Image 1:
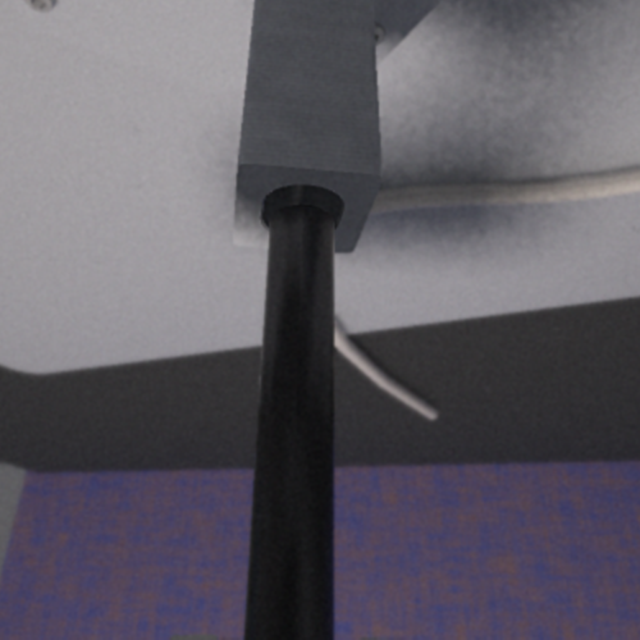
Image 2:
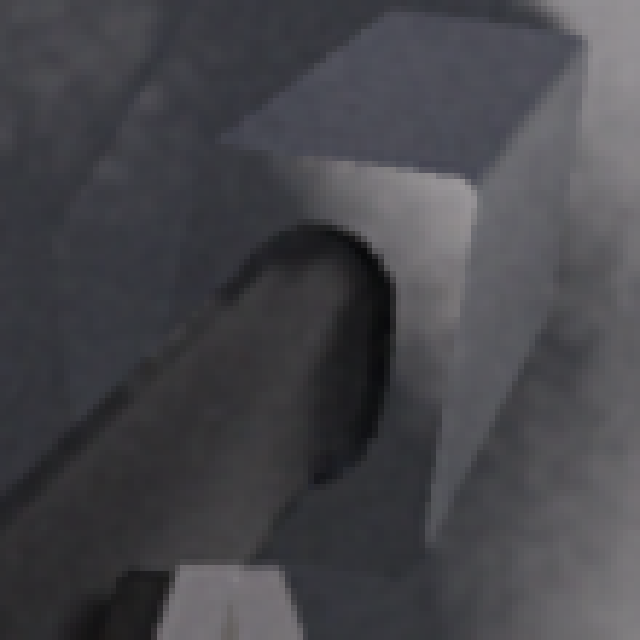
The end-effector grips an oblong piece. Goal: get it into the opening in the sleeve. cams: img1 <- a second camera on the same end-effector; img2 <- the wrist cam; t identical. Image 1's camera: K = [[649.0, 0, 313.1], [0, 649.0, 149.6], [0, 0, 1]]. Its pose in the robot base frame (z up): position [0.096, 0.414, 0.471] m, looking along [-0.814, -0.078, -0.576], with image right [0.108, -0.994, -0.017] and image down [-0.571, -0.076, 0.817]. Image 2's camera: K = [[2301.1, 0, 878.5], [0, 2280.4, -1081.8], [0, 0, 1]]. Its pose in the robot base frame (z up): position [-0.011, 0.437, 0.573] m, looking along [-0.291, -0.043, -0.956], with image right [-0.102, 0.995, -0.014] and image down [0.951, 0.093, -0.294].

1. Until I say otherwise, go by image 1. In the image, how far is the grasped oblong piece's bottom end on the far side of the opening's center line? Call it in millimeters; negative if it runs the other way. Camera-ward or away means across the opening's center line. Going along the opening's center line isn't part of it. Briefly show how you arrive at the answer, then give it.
Image 1: leading end at [301, 225], opening at [301, 213]
Image 2: leading end at [301, 340], opening at [306, 356]
Let g be the gap along the axis, d the offset away from image 1's camera, and s the offset to the right in image 1
s ≈ 0.1 mm
In image 1 it looks 1.4 mm out along the axis: 0.87 g + 0.49 d = 1.4
In image 2 it looks -0.3 mm out along the axis: 0.34 g - 0.73 d + 0.6 s = -0.3
Solving: g = 1.1 mm, d = 1.0 mm
So: 1.0
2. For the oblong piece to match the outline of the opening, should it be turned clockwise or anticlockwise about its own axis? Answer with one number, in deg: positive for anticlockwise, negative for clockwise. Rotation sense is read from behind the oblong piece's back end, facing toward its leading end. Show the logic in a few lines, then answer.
Across its leading end, its midline runs from [274, 225] to [329, 226]
Matched to the opening, that would run from [274, 223] to [328, 227]
So it's rolled about 6° anticlockwise
So: -6
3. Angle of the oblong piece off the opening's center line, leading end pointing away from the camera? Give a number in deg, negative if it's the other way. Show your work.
If it were straight, the oblong piece would be seen about 62° from end-on
It's seen about 62° from end-on
Its back end leans 62 - 62 = 0°
So: 0
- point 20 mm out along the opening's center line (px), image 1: [296, 391]
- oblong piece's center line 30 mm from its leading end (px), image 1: [292, 522]
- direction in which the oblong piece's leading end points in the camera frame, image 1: [0.02, -0.82, 0.57]
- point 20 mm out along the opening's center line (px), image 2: [193, 491]
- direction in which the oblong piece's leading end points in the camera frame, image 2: [0.01, 0.30, 0.95]
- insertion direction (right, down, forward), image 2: [0.01, 0.29, 0.96]
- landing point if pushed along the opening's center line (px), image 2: [306, 334]
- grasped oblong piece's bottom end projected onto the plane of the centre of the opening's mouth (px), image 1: [302, 218]
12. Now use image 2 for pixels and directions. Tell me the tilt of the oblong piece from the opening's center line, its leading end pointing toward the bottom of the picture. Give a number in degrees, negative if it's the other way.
0
